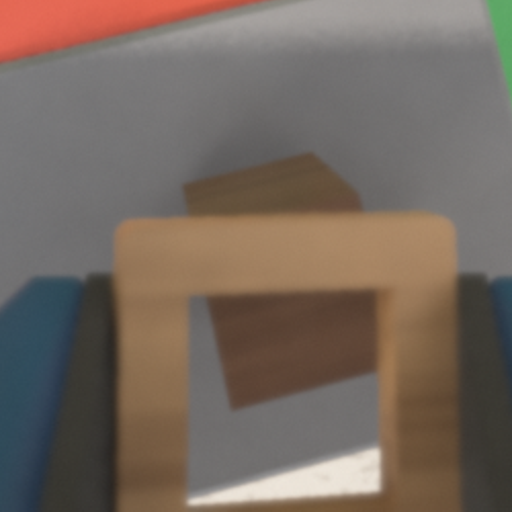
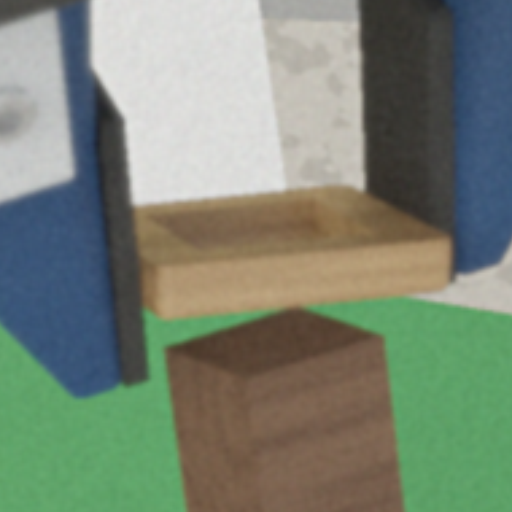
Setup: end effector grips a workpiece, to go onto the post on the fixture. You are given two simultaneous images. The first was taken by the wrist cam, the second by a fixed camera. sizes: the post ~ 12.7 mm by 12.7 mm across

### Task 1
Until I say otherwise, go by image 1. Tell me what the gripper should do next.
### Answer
Swing the workpiece's back end 7° left, pivoting on its leading end. Turn it 13° counterclockwise, as seen from its back end. Move the workpiece 1.8 mm right and 4.4 mm up in the image. Then push it straight on.

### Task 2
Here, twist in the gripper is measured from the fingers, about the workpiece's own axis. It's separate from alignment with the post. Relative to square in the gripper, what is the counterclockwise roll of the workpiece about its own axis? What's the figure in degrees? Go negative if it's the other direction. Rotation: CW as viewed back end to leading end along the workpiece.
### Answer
0
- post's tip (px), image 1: [295, 300]
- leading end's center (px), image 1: [279, 389]
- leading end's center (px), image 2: [257, 274]
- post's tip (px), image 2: [271, 341]
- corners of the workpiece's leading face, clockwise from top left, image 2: [74, 259], [347, 232], [453, 291], [159, 321]
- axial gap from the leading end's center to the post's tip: 7.2 mm
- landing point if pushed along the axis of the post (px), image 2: [268, 360]
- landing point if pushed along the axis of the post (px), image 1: [271, 364]

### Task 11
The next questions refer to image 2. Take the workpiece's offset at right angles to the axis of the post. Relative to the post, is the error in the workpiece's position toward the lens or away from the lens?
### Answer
Toward the lens
